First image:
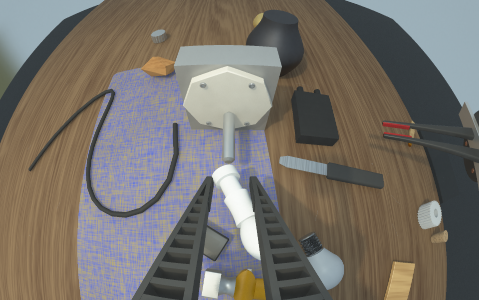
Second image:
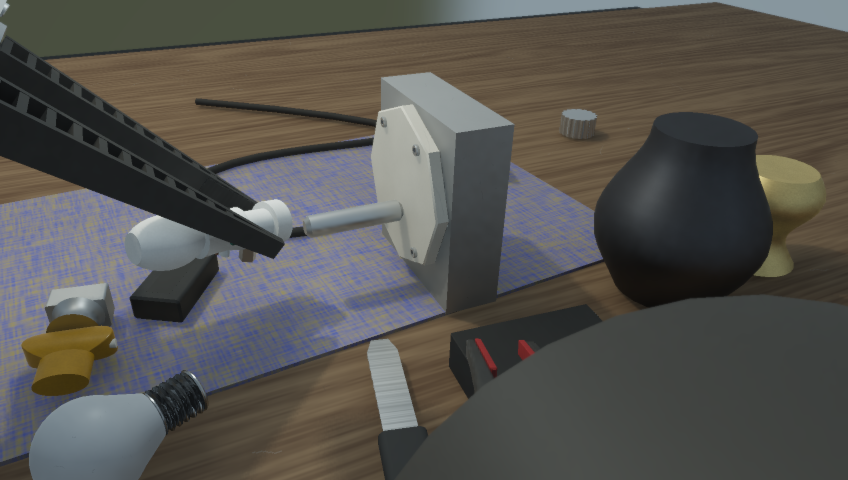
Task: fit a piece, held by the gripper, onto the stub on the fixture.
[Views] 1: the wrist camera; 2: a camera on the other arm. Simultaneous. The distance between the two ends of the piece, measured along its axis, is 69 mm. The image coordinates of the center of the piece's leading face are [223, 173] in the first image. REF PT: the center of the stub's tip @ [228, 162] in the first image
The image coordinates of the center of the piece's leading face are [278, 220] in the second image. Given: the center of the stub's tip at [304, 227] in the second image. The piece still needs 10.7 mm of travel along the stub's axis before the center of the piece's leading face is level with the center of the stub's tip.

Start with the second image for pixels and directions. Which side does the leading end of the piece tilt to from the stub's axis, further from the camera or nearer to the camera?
Further
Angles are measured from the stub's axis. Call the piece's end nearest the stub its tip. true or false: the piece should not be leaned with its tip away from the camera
true
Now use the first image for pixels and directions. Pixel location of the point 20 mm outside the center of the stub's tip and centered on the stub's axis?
[228, 186]
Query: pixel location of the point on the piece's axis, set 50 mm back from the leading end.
[254, 231]
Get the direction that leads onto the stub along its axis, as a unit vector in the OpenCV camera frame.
[-0.01, -0.89, 0.45]
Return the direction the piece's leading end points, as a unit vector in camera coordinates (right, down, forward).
[-0.43, -0.69, 0.58]
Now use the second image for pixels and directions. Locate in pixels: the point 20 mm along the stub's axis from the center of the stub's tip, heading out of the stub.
[260, 236]
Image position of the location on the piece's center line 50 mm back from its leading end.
[178, 240]
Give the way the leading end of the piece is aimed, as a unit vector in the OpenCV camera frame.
[0.63, -0.18, 0.76]
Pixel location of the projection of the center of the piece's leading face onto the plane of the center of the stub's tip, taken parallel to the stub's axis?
[302, 216]
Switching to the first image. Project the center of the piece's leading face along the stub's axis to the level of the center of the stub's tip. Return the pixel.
[223, 160]
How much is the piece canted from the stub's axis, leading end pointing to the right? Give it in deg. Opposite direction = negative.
-24
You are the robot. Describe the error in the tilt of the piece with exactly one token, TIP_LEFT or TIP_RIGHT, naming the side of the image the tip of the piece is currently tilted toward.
TIP_LEFT
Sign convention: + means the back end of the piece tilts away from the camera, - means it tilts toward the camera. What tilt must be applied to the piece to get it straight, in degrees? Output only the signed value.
+15
